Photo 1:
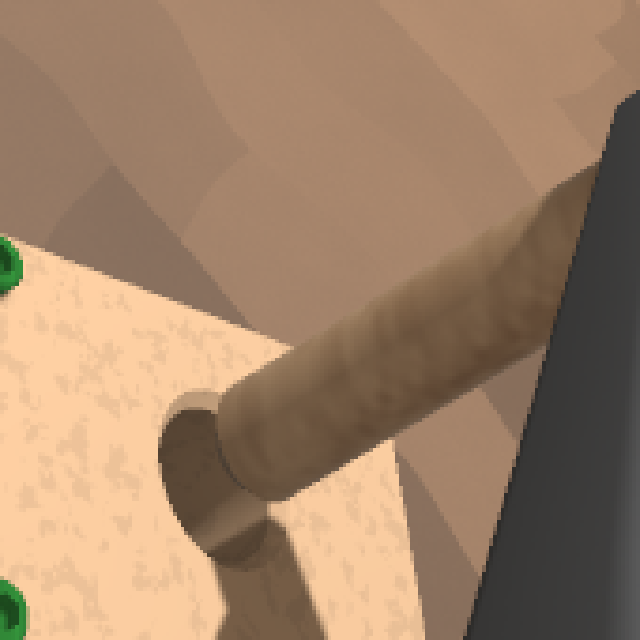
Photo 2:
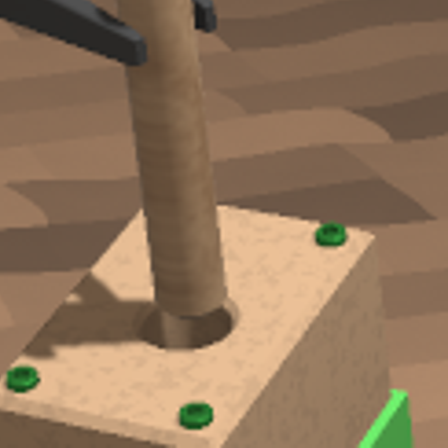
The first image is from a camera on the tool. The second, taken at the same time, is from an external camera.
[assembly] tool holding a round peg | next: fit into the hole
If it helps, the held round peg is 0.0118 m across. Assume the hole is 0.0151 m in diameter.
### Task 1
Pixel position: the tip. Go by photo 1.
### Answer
(244, 451)

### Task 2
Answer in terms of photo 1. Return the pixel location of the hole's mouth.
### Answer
(225, 477)

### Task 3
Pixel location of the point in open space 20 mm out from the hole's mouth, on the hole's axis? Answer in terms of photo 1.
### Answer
(388, 379)

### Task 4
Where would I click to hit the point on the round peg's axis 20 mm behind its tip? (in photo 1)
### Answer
(407, 352)

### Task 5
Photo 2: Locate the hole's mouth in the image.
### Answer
(186, 319)

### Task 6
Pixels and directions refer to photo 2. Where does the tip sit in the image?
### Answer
(192, 305)

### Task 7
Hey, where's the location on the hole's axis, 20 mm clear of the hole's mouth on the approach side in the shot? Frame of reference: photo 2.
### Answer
(173, 215)

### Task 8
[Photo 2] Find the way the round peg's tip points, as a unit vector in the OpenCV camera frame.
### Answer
[0.13, 0.92, 0.38]

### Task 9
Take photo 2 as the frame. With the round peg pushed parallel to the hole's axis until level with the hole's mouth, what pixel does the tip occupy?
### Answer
(194, 320)

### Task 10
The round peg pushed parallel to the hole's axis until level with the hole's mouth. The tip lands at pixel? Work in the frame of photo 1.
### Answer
(222, 464)
